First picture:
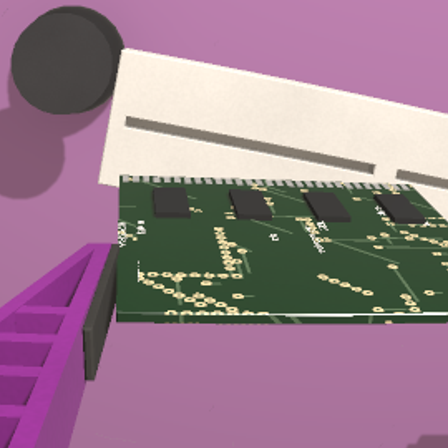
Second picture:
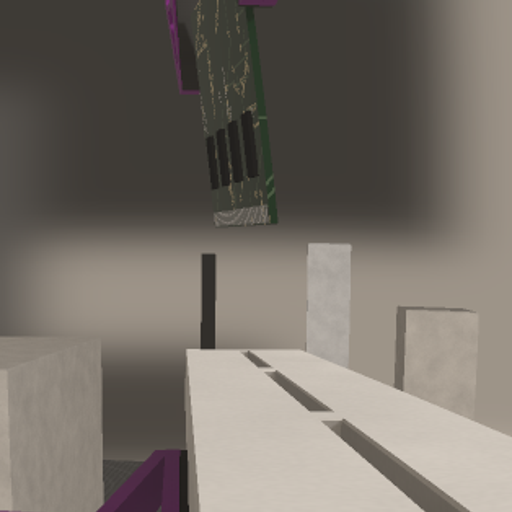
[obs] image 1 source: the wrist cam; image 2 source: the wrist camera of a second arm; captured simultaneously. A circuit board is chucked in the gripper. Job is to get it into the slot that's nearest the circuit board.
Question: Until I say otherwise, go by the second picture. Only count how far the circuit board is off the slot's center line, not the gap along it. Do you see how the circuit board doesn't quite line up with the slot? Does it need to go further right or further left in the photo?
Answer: It needs to go further right.
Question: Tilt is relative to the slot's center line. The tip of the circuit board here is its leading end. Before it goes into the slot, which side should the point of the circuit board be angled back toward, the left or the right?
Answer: It should be angled back toward the left.
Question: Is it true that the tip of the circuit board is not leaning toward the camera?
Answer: Yes
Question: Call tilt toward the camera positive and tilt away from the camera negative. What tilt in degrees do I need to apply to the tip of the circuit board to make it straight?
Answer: +6°
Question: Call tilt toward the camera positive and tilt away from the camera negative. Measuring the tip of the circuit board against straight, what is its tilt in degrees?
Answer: -6°
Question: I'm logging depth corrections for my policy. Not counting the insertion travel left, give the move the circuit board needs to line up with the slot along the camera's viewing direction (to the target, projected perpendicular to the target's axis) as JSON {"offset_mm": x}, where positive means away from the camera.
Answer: {"offset_mm": 2}
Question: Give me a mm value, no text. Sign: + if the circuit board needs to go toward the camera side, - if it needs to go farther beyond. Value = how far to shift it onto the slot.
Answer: -2
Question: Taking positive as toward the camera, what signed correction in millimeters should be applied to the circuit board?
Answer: -2 mm
